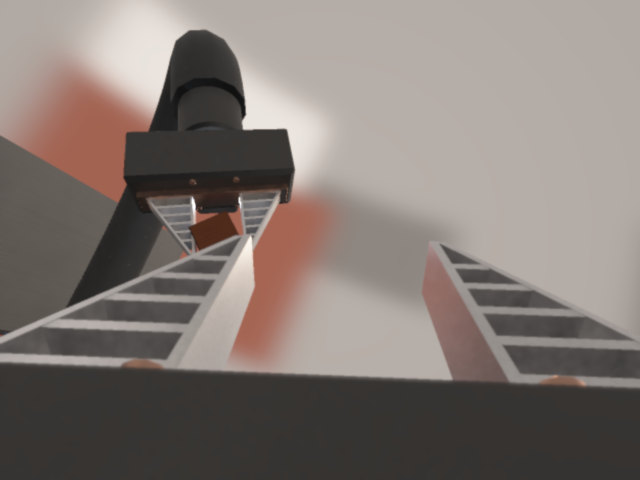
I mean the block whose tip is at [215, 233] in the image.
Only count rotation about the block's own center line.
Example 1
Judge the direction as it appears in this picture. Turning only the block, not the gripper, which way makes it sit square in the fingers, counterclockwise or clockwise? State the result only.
Clockwise
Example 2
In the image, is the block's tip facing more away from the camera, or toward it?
Toward
